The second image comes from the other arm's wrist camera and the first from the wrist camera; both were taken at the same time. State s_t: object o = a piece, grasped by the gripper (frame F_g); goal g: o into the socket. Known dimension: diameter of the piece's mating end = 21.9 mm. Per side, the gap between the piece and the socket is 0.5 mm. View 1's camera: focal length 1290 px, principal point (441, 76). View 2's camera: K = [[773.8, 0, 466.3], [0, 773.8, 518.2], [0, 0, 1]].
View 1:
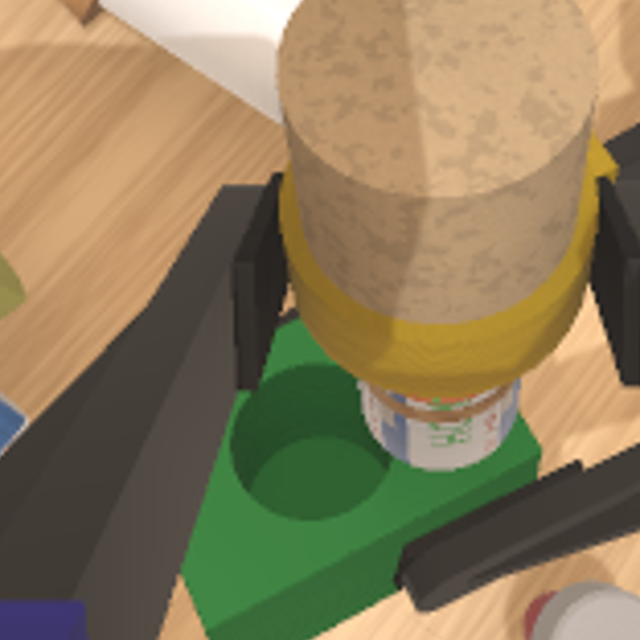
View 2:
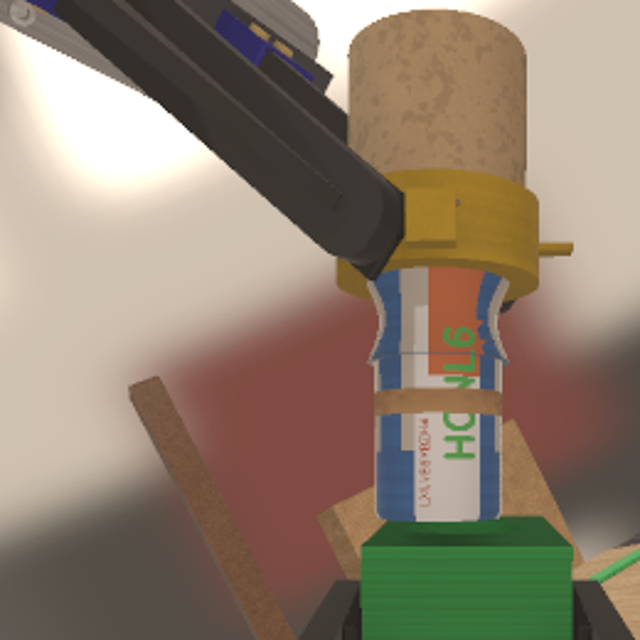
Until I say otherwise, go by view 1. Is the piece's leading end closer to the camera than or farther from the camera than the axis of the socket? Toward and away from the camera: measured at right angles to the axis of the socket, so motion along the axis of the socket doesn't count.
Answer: Farther
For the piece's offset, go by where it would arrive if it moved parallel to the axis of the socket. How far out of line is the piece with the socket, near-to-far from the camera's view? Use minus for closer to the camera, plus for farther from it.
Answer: +4.2 mm
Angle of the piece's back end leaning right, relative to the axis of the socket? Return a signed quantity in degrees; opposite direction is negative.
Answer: -2.1
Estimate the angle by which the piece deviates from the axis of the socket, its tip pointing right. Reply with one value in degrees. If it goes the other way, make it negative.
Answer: +2.1
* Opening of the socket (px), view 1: (313, 438)
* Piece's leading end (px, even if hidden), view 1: (440, 396)
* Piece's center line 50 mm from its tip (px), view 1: (438, 209)
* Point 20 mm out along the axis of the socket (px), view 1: (306, 376)
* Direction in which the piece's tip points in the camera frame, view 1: [0.00, 0.60, 0.80]
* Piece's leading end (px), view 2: (439, 517)
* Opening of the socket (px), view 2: (463, 527)
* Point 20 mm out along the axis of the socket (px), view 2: (463, 424)
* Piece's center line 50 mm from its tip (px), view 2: (438, 223)
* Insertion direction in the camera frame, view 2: [0.00, 1.00, 0.10]
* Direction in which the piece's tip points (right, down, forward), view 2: [0.00, 1.00, 0.06]
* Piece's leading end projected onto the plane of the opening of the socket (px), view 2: (439, 538)
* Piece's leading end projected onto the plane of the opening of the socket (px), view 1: (439, 406)
